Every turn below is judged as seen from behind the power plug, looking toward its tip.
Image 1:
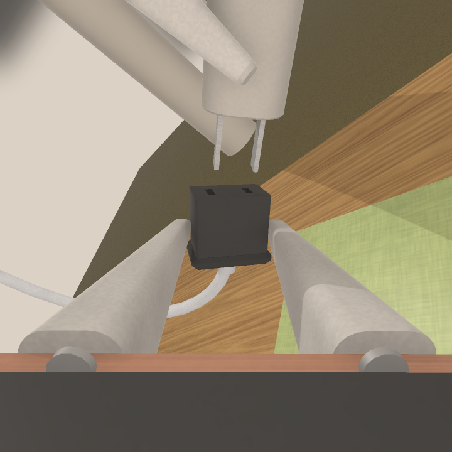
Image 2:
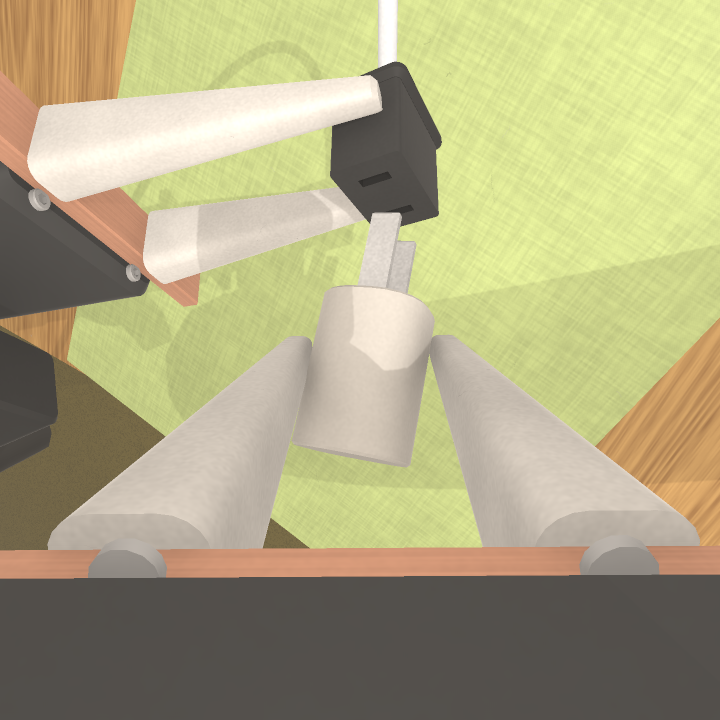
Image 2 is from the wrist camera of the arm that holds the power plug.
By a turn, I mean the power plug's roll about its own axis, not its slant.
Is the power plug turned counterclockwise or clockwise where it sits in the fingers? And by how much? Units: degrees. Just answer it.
19 deg counterclockwise
